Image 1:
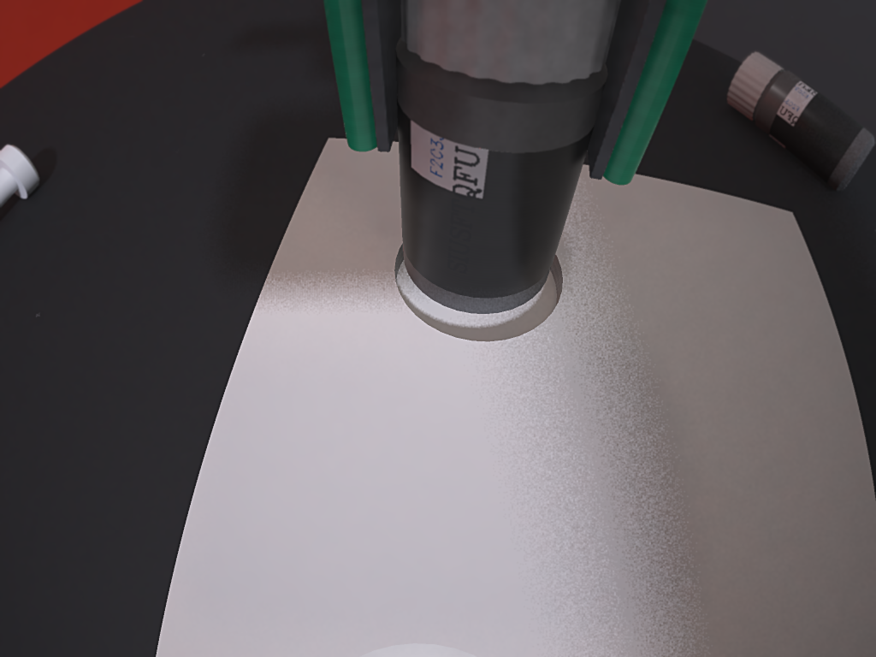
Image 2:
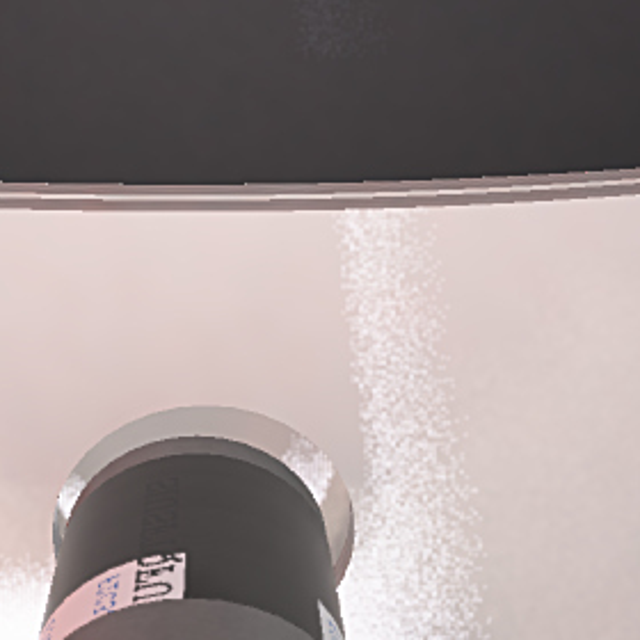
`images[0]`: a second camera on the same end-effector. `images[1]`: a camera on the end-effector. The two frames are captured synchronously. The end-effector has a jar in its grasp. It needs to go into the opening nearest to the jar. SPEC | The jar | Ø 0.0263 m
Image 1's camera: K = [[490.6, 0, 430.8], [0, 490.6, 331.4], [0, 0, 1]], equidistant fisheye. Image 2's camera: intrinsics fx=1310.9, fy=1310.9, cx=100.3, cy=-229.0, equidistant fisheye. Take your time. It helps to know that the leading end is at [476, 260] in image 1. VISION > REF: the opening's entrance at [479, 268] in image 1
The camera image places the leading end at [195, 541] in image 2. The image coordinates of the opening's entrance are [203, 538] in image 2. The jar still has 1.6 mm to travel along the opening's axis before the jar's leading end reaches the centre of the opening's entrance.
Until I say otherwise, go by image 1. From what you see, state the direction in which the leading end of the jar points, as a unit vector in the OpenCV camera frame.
[-0.02, 0.53, 0.85]
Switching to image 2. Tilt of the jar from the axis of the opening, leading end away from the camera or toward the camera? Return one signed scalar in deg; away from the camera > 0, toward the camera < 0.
0
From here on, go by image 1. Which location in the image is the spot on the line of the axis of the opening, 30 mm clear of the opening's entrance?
[499, 132]
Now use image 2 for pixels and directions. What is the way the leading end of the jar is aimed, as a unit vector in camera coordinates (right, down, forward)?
[0.08, 0.10, 0.99]
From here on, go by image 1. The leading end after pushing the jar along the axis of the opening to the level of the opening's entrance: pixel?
[475, 265]
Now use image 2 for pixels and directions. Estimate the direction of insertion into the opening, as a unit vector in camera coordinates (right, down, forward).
[0.08, 0.10, 0.99]
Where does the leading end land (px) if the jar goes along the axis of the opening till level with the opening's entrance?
[195, 534]
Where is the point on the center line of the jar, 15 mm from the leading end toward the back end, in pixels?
[193, 614]
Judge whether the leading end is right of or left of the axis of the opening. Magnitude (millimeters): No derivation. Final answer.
Left, 0.8 mm
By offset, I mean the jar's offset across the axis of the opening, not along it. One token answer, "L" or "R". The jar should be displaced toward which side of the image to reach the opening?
R
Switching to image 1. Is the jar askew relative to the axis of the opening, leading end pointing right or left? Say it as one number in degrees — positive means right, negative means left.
0
